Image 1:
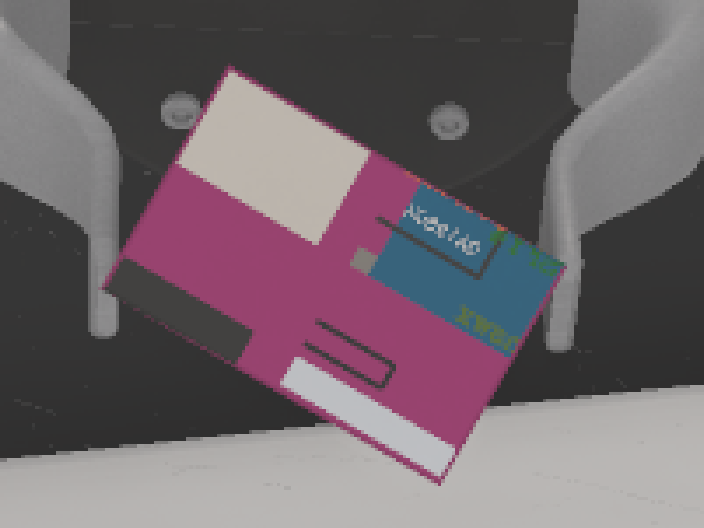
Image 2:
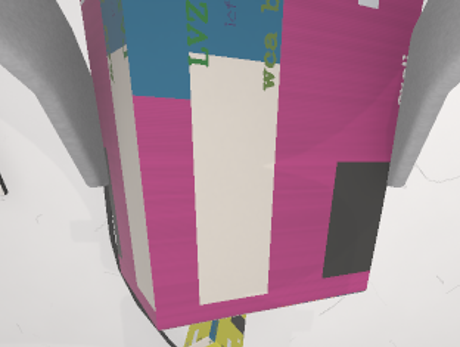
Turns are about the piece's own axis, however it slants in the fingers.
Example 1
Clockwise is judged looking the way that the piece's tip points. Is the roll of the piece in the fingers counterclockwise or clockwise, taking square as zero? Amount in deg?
counterclockwise, 28°
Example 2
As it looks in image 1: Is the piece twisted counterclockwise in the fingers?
no
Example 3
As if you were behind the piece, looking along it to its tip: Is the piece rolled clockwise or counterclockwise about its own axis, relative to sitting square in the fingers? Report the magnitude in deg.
counterclockwise, 28°
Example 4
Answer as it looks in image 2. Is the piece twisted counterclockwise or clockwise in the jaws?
counterclockwise
